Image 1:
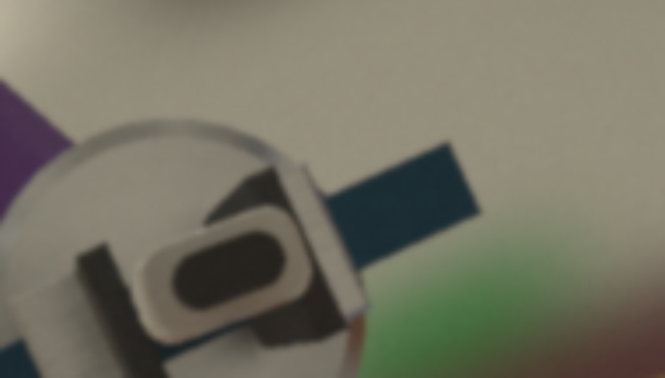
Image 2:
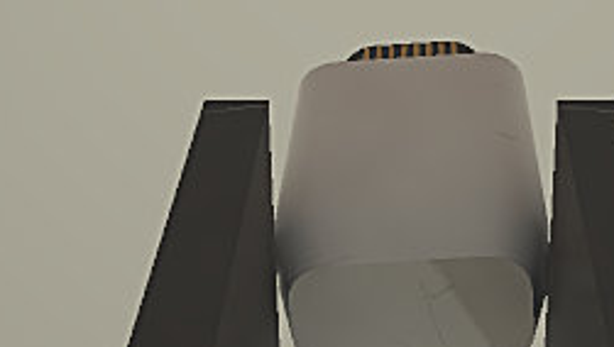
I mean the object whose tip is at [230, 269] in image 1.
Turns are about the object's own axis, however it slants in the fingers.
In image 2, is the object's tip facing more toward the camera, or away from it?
Away
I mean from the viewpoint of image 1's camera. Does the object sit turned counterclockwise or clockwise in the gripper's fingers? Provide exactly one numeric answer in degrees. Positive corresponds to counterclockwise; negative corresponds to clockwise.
-4
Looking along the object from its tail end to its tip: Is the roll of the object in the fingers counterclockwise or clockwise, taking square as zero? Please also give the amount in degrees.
Counterclockwise, 4°
